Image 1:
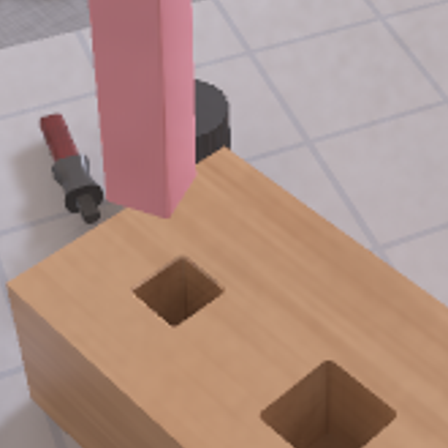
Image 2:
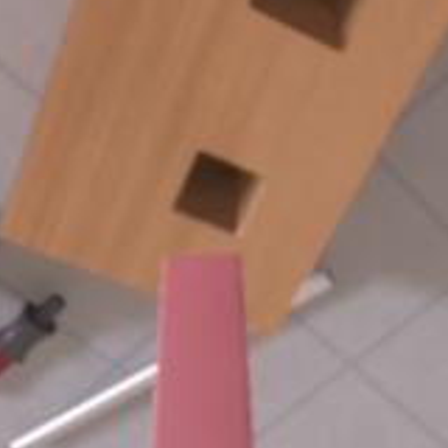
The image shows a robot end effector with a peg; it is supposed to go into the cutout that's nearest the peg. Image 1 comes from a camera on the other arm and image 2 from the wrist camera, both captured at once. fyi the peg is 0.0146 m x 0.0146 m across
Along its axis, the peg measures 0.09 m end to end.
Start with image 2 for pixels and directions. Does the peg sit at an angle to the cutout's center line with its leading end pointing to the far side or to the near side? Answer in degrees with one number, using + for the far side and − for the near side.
3

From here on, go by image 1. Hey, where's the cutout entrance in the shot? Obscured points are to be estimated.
[177, 290]

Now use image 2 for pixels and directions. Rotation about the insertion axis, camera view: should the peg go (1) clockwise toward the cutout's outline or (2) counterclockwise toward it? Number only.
1

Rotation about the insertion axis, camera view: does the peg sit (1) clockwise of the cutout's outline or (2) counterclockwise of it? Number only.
2

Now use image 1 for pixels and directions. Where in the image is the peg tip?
[151, 186]

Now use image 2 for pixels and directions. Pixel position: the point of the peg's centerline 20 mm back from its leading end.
[204, 344]

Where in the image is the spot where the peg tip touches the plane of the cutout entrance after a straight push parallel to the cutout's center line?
[206, 218]

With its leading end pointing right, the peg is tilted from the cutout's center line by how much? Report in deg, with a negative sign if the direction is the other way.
-1

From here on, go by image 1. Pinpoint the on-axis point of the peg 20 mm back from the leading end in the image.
[147, 117]

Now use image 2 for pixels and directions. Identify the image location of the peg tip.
[204, 288]

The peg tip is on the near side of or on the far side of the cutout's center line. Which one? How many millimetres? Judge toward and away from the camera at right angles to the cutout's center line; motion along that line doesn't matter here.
far side, 5.7 mm

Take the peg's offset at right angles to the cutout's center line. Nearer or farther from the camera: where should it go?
nearer

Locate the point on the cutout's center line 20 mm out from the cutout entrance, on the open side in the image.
[218, 243]

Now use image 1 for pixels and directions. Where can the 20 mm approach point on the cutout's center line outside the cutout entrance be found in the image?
[172, 226]

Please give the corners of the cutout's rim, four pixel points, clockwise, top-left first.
[130, 290], [182, 255], [225, 290], [173, 326]

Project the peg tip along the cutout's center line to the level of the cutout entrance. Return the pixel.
[161, 274]

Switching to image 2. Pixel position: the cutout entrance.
[218, 194]

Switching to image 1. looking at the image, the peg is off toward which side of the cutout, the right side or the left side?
the left side

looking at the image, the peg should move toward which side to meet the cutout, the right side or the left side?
the right side

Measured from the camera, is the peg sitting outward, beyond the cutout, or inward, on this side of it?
Outward

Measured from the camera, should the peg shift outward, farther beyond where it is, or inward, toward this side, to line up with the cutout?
Inward
